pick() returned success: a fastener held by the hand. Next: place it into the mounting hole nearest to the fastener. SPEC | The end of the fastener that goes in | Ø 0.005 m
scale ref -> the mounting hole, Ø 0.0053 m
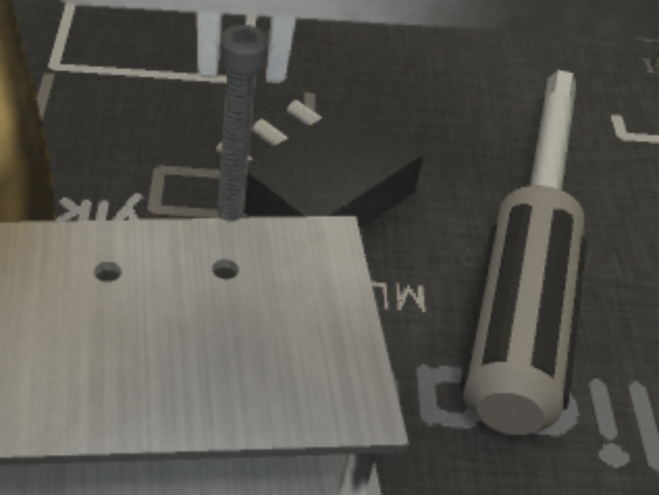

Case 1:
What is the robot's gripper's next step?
It's lined up and straight, so slide it straight in.
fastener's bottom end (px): [230, 213]
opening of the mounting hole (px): [225, 269]
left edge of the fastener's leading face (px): [216, 212]
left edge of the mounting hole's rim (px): [211, 268]
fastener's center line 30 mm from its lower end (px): [241, 81]
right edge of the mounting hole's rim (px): [239, 270]
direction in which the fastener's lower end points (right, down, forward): [-0.04, 0.71, 0.70]
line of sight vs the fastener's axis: 46°

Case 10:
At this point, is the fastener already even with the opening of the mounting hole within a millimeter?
no
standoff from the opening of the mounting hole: 15.1 mm
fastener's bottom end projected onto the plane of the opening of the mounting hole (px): [225, 269]
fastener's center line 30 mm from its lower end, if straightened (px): [240, 81]
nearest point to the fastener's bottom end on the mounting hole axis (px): [229, 213]
